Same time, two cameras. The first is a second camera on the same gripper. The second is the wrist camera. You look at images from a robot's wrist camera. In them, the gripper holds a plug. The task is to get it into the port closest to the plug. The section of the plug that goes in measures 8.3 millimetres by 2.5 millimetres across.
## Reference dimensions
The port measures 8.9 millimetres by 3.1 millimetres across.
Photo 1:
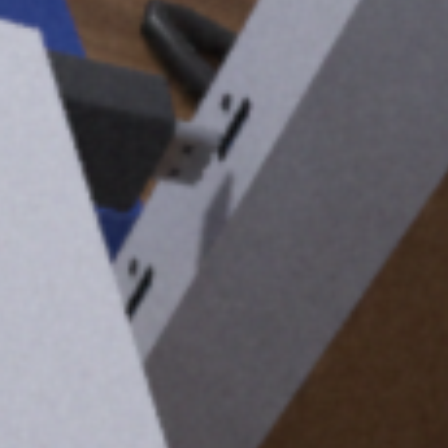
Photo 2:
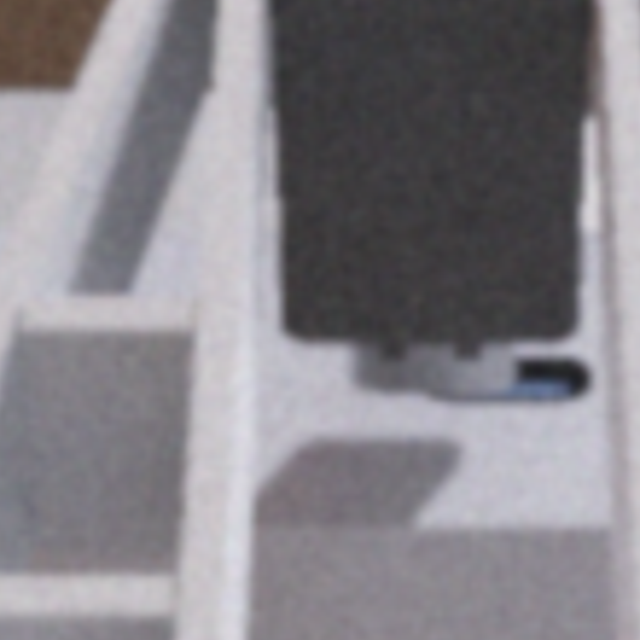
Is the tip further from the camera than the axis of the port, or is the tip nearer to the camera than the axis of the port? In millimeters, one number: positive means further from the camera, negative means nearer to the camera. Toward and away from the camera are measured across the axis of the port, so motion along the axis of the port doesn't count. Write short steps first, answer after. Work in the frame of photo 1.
Photo 1: tip at [207, 159], port at [233, 129]
Photo 2: tip at [430, 376], port at [504, 378]
Let g be the gap along the axis, d the offset away from photo 1's camera, and s the offset downward in photo 1
s ≈ 3.8 mm
In photo 1 it looks 2.1 mm out along the axis: 0.93 g + 0.38 d = 2.1
In photo 2 it looks -3.6 mm across the axis (right is positive): -0.67 d - 0.75 s = -3.6
Solving: g = 1.8 mm, d = 1.1 mm
Final answer: 1.1

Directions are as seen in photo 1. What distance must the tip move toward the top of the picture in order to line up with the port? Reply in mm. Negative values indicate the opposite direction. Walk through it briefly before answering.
Tip at [207, 159], port at [233, 129]
Gap along the axis ≈ 1.8 mm
Pushed straight in, it lands at [222, 162]
Its miss has a component of 34.8 px toward the bottom of the picture
Scale that way ≈ 9.19 px/mm
Offset = 34.8 / 9.19 = 3.8 mm
Final answer: 3.8

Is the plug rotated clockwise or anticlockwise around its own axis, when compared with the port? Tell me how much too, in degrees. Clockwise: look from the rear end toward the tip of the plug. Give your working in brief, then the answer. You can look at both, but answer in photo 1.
Across its tip, its midline runs from [192, 184] to [221, 133]
Matched to the port, that would run from [192, 184] to [221, 133]
So it's rolled about 0°
Final answer: 0°

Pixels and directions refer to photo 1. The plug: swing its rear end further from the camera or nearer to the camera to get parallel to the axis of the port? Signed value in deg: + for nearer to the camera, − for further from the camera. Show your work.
If it were straight, the plug would be seen about 69° from end-on
It's seen about 67° from end-on
Its rear end leans 69 - 67 = 2° nearer to the camera, so its tip points further from the camera
Final answer: -2
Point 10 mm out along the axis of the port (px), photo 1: [149, 108]
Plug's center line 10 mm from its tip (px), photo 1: [123, 140]
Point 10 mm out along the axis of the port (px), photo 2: [506, 235]
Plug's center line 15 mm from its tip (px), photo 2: [430, 165]
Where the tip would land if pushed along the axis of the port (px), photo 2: [430, 402]
